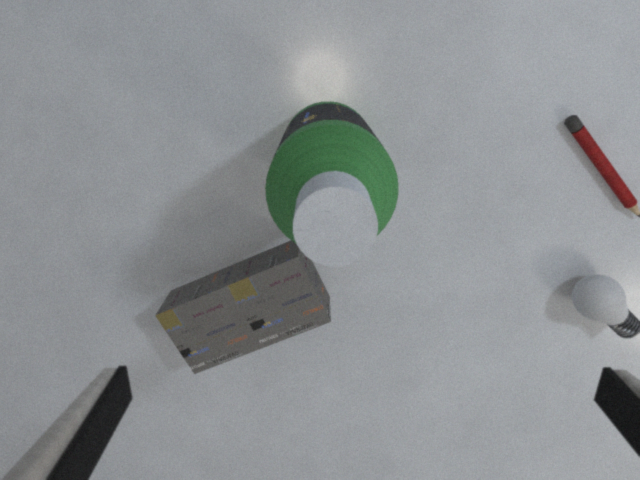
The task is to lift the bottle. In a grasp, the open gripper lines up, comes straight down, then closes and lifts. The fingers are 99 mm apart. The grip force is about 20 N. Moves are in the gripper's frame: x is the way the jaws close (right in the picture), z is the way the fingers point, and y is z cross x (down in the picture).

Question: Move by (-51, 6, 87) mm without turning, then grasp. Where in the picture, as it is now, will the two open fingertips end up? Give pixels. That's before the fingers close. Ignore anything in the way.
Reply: (86, 247) and (339, 248)

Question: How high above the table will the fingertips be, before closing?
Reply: 116 mm

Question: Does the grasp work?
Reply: No

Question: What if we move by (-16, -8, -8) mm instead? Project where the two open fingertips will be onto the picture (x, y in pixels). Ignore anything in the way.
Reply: (20, 375) and (545, 376)

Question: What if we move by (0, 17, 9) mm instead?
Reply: (155, 414) and (559, 415)

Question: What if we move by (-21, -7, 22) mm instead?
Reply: (77, 299) and (471, 301)

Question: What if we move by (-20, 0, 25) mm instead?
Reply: (88, 318) and (466, 320)
